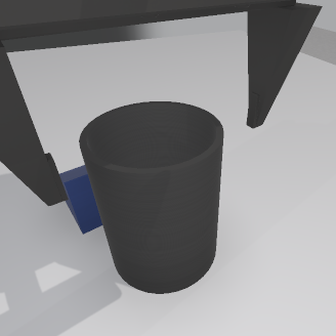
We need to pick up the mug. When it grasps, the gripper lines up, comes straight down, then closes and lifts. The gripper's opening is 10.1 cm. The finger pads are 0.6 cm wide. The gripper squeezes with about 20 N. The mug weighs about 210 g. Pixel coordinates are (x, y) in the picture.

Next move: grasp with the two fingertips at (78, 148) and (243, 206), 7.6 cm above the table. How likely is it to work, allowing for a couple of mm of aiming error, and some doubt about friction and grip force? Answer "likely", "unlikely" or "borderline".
borderline
